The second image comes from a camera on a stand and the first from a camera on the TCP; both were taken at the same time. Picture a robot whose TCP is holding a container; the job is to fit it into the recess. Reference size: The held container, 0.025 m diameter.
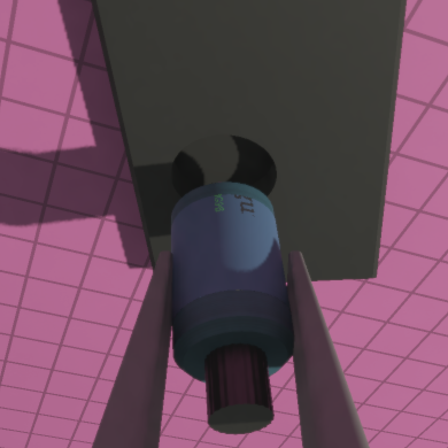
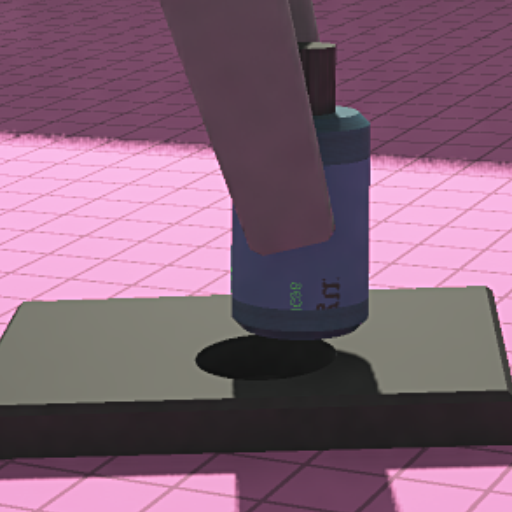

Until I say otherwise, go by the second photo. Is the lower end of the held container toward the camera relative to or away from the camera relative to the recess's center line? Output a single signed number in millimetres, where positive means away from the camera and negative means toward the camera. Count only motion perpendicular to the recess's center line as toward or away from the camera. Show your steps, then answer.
The second photo: leading end at (299, 325), recess at (265, 356)
The first photo: leading end at (222, 212), recess at (223, 175)
Let g be the gap along the axis, d the offset away from the second photo's camera, and s the offset to the right in the second photo
s ≈ 6.5 mm
In the second photo it looks 5.2 mm out along the axis: 0.95 g + 0.32 d = 5.2
In the first photo it looks -0.3 mm across the axis (right is positive): 0.99 d + 0.14 s = -0.3
Solving: g = 5.9 mm, d = -1.2 mm
=> -1.2
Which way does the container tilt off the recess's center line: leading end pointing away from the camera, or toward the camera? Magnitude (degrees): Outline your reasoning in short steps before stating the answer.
Leading end at (299, 325)
50 mm back along its center line: (301, 52)
If it were straight, that would be at (285, 55)
The difference has a component of 3.6 px away from the camera
At about 1.0 px/mm, that's 3.6 / 1.0 = 3.6 mm
Its tail end leans asin(3.6 / 50) = 4° that way, so its leading end points toward the camera
=> Toward, 4°
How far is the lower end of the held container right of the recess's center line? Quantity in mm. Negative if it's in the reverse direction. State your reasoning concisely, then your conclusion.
Leading end at (299, 325), recess at (265, 356)
Gap along the axis ≈ 5.9 mm
Pushed straight in, it lands at (301, 356)
Its miss has a component of 35.2 px right
Scale that way ≈ 5.45 px/mm
Offset = 35.2 / 5.45 = 6.5 mm
=> 6.5
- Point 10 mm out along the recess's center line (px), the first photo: (223, 204)
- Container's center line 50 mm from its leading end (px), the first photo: (240, 412)
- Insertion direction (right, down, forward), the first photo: [0.00, -0.63, 0.78]
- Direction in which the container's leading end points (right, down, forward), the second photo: [0.00, 0.99, 0.12]
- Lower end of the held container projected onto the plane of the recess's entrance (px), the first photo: (222, 195)
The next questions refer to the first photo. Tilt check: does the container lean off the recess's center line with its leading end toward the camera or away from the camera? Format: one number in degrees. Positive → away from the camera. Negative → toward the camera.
-3
